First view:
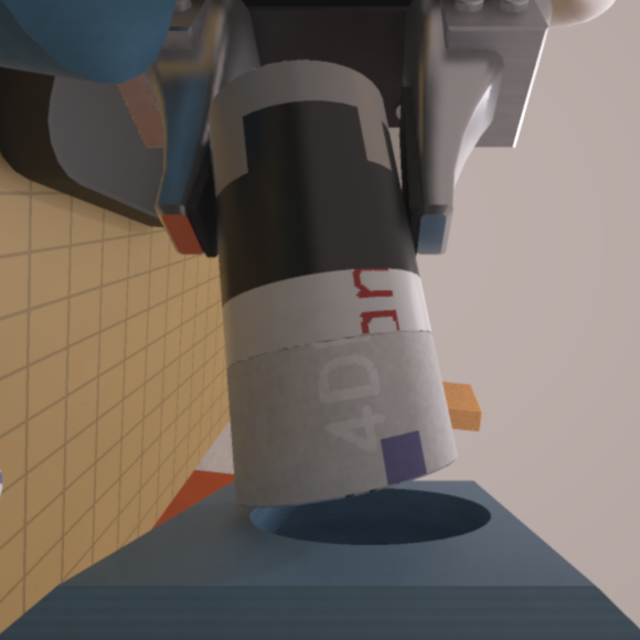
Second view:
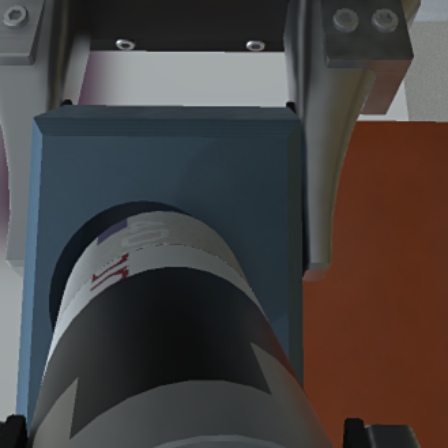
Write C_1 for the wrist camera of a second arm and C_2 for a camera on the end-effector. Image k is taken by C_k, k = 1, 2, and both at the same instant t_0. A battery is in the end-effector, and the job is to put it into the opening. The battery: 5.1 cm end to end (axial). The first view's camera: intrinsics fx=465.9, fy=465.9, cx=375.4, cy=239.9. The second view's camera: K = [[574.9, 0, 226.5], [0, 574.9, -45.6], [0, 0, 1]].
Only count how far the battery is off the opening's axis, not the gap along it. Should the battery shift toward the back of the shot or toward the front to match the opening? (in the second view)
Toward the back
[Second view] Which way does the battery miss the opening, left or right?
right
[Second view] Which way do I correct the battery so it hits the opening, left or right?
left
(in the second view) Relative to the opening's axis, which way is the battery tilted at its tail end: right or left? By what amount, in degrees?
9 deg right
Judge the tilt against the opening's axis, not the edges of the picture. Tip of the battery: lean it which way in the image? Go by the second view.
Right
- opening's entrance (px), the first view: (370, 509)
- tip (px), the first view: (350, 477)
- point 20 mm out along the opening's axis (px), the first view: (371, 336)
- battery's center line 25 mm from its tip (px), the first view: (321, 275)
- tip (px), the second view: (155, 307)
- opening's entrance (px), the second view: (141, 298)
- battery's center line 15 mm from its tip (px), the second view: (161, 364)
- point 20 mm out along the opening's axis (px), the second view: (115, 375)
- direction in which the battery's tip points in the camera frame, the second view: [-0.17, 0.15, 0.97]
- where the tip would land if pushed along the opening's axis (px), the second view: (158, 296)
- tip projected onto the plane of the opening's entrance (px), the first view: (349, 510)
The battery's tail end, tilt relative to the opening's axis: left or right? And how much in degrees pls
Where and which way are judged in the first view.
10 deg left
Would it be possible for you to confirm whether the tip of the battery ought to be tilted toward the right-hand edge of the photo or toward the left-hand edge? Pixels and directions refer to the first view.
It ought to be tilted toward the left-hand edge.
